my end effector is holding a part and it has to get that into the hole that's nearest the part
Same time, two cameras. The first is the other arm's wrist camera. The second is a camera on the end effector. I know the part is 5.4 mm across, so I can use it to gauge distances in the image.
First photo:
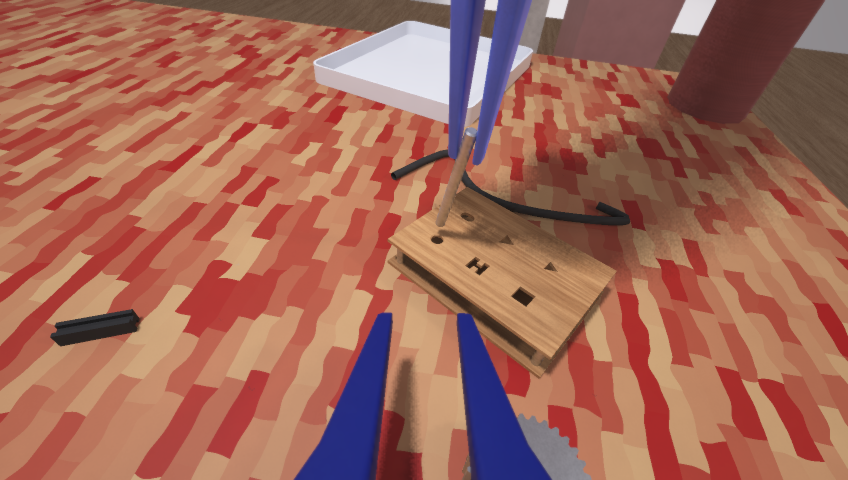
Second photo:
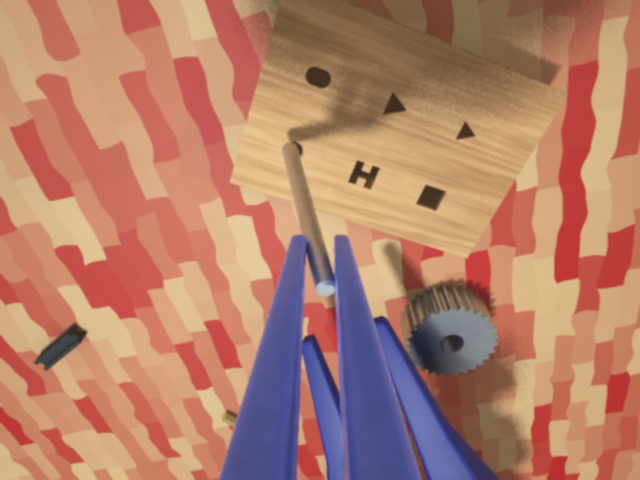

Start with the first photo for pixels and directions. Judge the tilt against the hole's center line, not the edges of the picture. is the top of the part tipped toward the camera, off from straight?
yes
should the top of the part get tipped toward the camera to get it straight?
no
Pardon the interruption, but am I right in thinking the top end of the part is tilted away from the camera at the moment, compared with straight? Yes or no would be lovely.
No
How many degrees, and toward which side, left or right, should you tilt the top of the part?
6.9 degrees, left
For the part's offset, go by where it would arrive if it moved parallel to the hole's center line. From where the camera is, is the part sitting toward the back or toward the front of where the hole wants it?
back
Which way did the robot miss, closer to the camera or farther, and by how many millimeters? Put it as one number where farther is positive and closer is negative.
+3.9 mm
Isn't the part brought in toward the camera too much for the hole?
No
